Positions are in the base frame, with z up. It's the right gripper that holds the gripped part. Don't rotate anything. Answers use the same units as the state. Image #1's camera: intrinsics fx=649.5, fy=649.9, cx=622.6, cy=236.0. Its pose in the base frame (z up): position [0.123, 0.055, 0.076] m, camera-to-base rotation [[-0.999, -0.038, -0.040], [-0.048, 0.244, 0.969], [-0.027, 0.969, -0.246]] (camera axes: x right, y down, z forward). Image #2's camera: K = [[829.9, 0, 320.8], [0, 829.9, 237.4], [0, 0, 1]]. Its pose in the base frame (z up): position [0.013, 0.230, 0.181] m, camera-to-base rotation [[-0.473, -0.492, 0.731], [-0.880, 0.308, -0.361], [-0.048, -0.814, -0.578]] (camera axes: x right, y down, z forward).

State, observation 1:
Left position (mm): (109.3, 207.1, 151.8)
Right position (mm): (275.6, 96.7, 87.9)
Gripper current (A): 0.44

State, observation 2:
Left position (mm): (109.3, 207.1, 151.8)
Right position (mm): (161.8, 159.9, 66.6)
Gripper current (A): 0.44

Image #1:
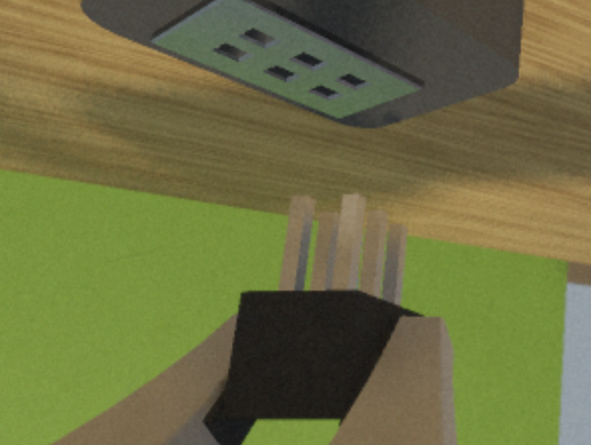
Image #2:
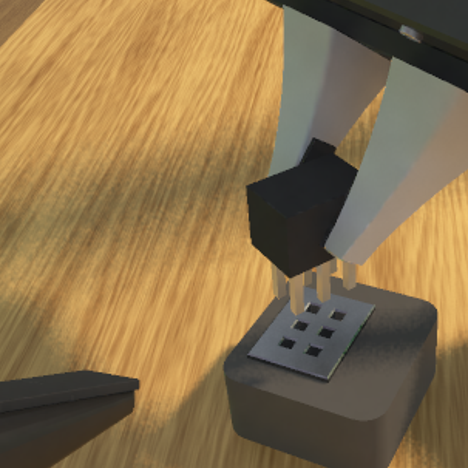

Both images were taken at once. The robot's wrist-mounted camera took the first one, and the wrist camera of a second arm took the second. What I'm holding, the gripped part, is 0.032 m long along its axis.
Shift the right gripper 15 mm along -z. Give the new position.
(161.8, 159.9, 51.6)
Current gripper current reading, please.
0.44 A
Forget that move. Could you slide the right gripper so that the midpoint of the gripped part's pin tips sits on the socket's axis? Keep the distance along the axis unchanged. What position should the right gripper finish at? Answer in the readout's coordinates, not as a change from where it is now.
(173.0, 155.8, 66.6)
